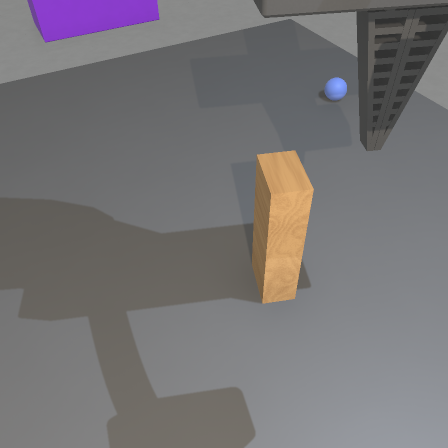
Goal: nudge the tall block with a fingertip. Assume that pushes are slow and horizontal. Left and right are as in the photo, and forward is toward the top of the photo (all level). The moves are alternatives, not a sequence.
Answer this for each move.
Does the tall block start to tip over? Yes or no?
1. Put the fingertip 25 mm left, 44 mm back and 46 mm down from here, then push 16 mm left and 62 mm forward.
Yes
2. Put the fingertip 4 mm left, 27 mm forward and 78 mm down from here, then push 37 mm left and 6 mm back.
Yes
